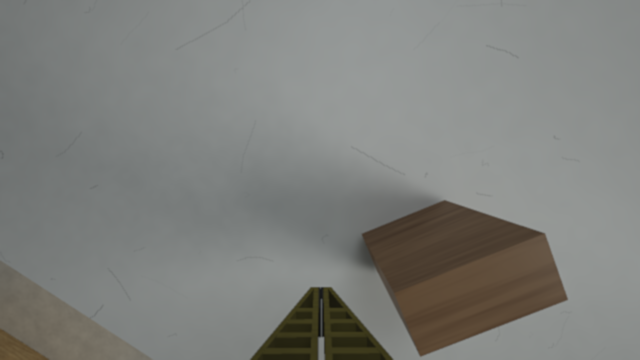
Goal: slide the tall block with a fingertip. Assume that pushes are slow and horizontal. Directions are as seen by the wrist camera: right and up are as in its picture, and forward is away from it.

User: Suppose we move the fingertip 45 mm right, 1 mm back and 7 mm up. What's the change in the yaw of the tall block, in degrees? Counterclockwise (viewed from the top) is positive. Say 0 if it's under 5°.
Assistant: 21
